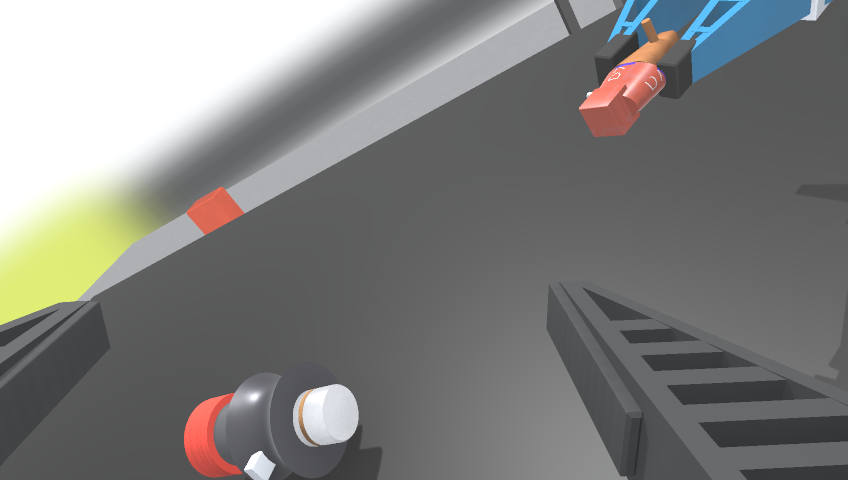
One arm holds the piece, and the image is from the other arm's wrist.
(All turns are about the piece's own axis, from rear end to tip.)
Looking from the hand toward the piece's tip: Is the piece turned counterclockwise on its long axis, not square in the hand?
no

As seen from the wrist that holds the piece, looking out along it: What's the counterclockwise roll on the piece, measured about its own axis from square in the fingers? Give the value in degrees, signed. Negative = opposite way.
-17

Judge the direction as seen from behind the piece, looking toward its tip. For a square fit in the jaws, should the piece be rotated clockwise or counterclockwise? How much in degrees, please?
counterclockwise, 17°

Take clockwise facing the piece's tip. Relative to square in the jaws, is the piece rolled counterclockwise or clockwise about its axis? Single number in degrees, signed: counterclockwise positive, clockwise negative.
17
